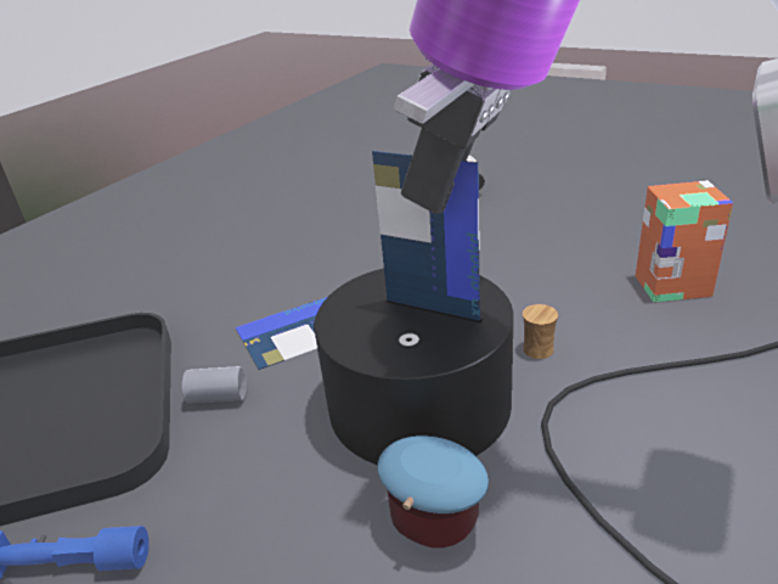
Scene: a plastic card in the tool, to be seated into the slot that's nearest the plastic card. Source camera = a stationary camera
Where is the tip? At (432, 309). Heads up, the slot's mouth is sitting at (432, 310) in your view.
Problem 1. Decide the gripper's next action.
It's lined up and straight, so guide it straight in.
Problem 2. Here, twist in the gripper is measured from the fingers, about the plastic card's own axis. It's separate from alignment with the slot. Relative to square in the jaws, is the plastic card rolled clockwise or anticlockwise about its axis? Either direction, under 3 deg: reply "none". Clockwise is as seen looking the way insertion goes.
none
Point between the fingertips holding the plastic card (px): (424, 199)
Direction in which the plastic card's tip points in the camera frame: [0.08, 0.84, 0.54]
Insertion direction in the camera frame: [0.08, 0.84, 0.54]
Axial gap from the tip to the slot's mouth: 0.1 mm
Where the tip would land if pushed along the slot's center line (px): (432, 310)
